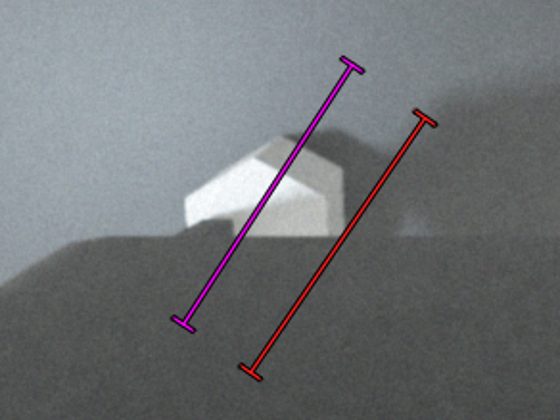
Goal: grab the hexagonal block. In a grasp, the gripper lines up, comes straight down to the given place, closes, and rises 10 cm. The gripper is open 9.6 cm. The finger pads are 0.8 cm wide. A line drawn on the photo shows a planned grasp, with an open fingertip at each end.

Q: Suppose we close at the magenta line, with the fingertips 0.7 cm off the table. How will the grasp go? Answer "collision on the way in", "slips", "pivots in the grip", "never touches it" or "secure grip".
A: secure grip
